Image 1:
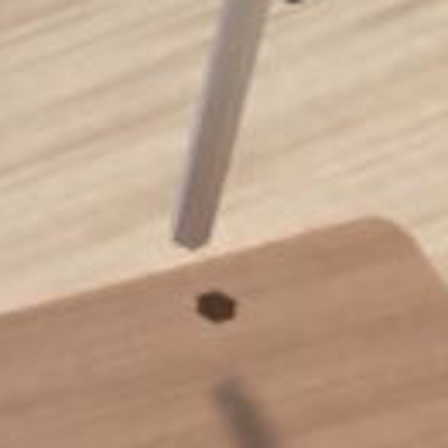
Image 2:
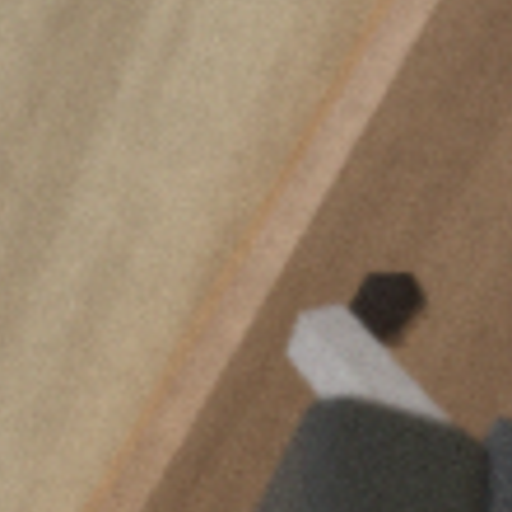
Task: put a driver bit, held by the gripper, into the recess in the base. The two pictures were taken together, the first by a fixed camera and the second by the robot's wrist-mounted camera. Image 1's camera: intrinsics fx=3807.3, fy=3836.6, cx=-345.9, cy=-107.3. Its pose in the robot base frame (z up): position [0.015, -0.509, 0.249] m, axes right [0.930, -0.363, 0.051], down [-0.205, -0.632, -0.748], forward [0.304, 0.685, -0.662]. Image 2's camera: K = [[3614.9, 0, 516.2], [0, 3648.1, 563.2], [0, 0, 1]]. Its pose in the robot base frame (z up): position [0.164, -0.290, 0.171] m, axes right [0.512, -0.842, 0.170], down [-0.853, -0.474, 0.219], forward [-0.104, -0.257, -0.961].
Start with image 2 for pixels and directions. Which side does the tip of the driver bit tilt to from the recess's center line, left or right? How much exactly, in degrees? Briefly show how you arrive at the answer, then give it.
Tip at (327, 343)
10 mm back along its center line: (364, 387)
If it were straight, that would be at (356, 382)
The difference has a component of 8.6 px right
At about 23.74 px/mm, that's 8.6 / 23.74 = 0.4 mm
Its rear end leans asin(0.4 / 10) = 2° that way, so its tip points left
Answer: Left, 2°

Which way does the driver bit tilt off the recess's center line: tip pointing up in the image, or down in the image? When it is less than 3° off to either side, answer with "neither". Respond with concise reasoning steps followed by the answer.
Tip at (327, 343)
10 mm back along its center line: (364, 387)
If it were straight, that would be at (356, 382)
The difference has a component of 5.2 px down in the image
At about 23.78 px/mm, that's 5.2 / 23.78 = 0.2 mm
Its rear end leans asin(0.2 / 10) = 1° that way, so its tip points up in the image
Answer: neither

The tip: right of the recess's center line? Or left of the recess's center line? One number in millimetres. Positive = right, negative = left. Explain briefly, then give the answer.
Tip at (327, 343), recess at (389, 309)
Gap along the axis ≈ 6.6 mm
Pushed straight in, it lands at (310, 320)
Its miss has a component of 79.3 px left
Scale that way ≈ 21.45 px/mm
Offset = 79.3 / 21.45 = 3.7 mm
Answer: -3.7

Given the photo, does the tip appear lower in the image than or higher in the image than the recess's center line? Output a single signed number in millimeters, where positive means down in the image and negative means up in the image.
0.4

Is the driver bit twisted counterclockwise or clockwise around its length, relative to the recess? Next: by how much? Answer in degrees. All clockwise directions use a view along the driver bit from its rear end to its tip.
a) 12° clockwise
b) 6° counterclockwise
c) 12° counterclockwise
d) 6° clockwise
c
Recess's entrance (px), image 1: (216, 306)
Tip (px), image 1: (188, 236)
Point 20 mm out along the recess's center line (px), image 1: (252, 143)
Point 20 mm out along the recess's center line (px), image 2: (456, 384)
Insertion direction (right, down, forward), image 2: [-0.17, -0.22, 0.96]
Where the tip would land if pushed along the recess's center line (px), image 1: (177, 289)

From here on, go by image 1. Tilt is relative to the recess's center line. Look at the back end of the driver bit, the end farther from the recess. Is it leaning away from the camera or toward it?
Toward it

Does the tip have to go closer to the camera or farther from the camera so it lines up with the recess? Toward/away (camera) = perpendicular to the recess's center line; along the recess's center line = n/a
Closer

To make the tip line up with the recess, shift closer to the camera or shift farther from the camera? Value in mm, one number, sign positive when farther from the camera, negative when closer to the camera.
-1.1
